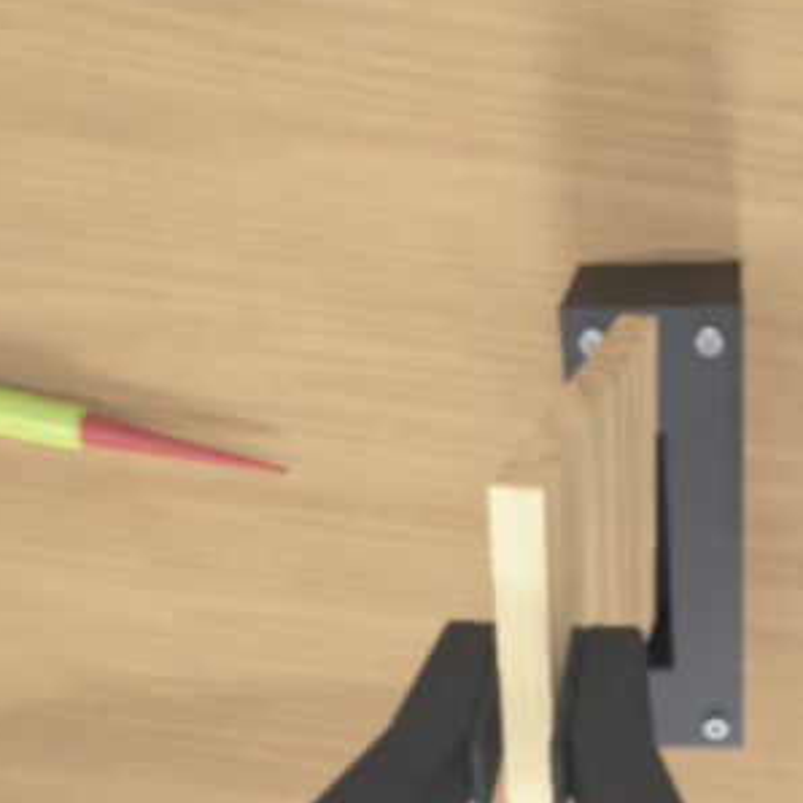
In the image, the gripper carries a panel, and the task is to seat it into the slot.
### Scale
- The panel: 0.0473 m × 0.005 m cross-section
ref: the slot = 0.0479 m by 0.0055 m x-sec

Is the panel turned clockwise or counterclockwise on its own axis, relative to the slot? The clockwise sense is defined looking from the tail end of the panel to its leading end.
Clockwise
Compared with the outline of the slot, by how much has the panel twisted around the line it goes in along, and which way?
Clockwise, 3°.
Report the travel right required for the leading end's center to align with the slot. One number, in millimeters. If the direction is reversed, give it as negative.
+4.3
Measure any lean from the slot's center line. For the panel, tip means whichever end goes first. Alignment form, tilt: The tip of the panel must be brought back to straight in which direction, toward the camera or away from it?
The tip must be brought back 2° toward the camera.
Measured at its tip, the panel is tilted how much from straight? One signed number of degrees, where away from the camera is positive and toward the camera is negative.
+2°
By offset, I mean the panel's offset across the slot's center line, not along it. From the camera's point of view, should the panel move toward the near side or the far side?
Toward the far side.
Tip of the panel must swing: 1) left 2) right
1
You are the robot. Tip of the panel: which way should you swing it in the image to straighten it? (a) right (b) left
b
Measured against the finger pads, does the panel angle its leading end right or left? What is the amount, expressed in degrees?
6° right
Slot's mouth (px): (653, 559)
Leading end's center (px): (638, 476)
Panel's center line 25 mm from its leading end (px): (605, 544)
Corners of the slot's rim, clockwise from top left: (631, 434), (663, 433), (673, 670), (644, 670)
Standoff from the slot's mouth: 27.0 mm
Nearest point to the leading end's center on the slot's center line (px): (643, 637)
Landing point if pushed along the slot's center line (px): (649, 411)
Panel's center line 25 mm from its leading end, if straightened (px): (625, 554)
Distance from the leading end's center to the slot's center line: 27.9 mm
